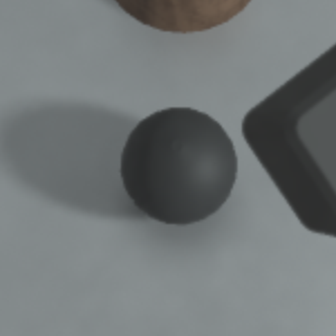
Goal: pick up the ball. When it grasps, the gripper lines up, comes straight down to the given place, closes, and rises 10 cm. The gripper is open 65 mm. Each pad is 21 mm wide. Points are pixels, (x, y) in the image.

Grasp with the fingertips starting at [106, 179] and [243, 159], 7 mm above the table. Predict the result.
It's held firmly, and lifts cleanly.
